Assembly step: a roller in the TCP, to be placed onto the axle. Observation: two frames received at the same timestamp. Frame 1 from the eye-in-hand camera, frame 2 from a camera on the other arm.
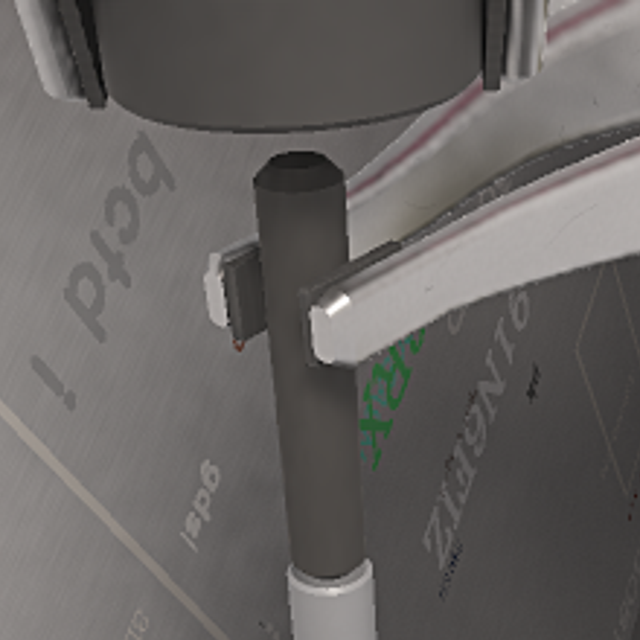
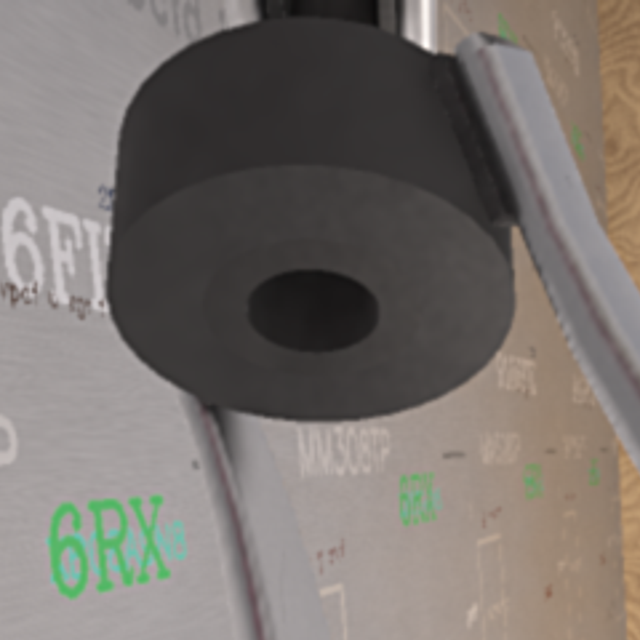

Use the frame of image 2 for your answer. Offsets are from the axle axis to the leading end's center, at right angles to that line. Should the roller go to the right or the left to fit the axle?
It should go to the right.
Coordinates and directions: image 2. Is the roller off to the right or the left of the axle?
It's off to the left.
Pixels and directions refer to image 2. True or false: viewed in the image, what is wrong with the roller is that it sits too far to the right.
False
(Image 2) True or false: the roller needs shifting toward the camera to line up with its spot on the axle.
False
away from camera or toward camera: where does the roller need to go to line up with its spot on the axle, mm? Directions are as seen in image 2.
away from camera, 2 mm
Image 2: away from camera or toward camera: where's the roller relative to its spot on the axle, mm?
toward camera, 2 mm
